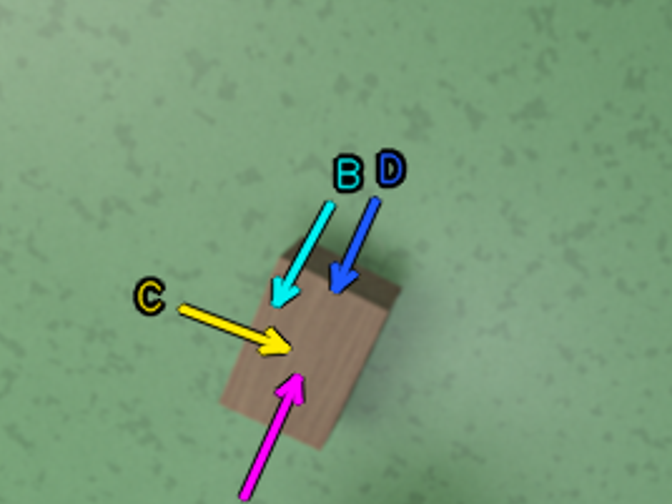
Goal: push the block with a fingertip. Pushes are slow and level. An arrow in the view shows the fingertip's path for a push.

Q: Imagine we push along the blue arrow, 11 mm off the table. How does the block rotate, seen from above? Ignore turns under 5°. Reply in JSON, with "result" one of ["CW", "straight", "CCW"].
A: {"result": "straight"}
